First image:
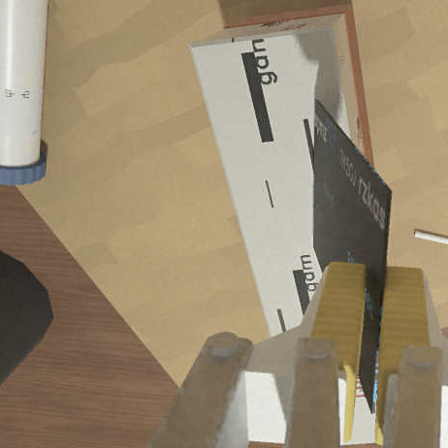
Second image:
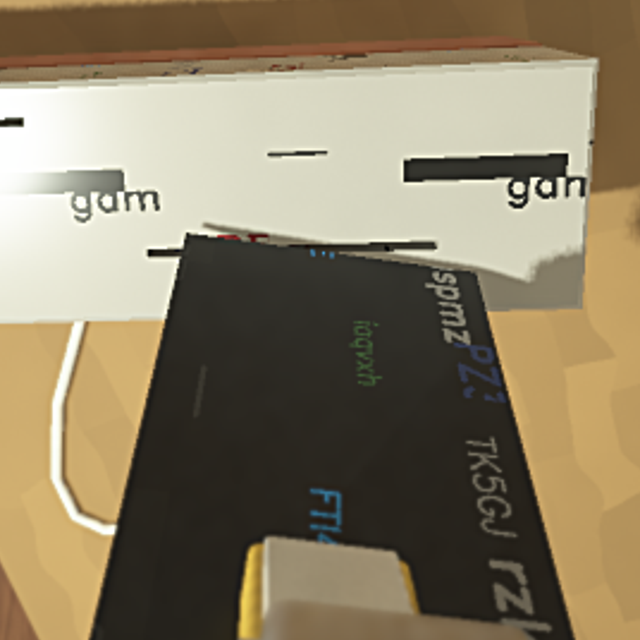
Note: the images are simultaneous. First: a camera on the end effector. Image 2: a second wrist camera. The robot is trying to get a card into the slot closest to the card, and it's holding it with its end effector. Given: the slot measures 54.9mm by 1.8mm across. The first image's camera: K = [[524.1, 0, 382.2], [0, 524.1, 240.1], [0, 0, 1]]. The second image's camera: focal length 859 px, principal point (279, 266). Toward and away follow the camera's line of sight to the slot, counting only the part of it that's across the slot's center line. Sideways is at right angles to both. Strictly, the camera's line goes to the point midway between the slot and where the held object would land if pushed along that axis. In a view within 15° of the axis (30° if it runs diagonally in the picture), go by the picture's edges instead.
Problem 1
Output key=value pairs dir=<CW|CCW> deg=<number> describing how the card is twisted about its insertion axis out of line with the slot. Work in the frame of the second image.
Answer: dir=CW deg=11
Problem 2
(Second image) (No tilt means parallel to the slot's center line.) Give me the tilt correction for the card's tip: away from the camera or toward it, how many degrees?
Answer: Away from the camera, 17°
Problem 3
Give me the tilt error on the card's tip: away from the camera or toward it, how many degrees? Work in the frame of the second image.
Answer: Toward the camera, 17°
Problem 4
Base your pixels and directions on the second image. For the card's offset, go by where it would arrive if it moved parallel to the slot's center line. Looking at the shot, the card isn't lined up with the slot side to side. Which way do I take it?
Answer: Left
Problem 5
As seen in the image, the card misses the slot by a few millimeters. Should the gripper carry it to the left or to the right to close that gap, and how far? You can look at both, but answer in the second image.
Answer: To the left, 7.6 mm
